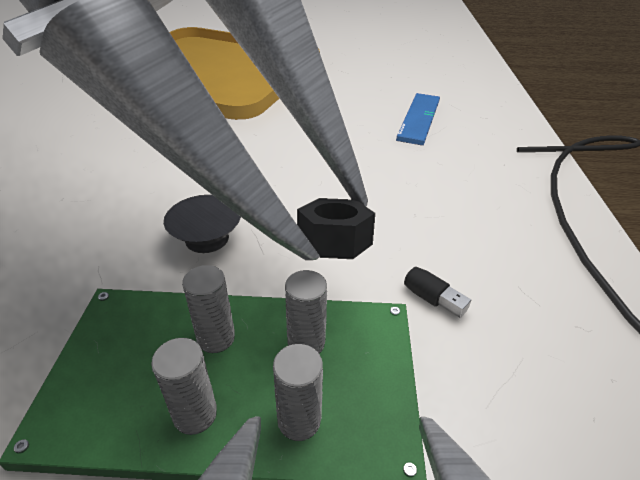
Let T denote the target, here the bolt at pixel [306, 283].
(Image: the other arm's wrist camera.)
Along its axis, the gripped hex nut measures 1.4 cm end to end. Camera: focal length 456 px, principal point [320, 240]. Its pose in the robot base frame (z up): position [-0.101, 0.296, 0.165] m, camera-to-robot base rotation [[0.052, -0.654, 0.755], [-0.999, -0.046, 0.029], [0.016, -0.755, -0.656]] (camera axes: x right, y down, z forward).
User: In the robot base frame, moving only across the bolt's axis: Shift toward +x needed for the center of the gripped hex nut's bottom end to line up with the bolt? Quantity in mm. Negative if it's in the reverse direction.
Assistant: -17.9

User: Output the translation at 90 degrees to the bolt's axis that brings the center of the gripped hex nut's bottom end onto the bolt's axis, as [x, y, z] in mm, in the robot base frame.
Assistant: [-17.9, 9.8, 0.0]

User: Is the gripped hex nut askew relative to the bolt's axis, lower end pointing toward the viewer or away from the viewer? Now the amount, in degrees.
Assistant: 15° toward

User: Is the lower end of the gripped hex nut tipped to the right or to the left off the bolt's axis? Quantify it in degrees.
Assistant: 0°

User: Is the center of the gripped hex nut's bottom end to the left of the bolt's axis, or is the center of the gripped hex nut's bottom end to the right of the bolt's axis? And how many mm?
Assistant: 10.4 mm right

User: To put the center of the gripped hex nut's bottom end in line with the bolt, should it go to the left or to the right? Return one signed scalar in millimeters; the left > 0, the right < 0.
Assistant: +10.4

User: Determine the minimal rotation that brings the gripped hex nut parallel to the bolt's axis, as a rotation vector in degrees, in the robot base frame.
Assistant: [0, -15, 0]

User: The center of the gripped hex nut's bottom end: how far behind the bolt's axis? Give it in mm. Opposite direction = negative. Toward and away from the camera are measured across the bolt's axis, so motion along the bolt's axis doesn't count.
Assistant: +17.6

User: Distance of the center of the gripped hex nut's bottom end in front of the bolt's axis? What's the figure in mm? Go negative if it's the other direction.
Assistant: -17.6

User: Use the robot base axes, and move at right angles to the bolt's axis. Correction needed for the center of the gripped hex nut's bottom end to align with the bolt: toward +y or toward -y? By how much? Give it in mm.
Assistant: 9.8 mm +y
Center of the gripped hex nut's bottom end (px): [334, 243]
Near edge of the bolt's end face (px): [305, 298]
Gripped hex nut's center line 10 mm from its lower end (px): [335, 219]
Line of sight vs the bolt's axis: 44°
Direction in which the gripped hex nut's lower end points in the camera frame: [-0.02, 0.90, 0.44]
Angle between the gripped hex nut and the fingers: 35°
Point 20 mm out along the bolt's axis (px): [305, 243]
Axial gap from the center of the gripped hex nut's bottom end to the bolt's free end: 4.8 mm
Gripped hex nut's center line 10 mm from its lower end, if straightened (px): [335, 223]
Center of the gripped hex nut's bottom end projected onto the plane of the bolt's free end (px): [334, 252]
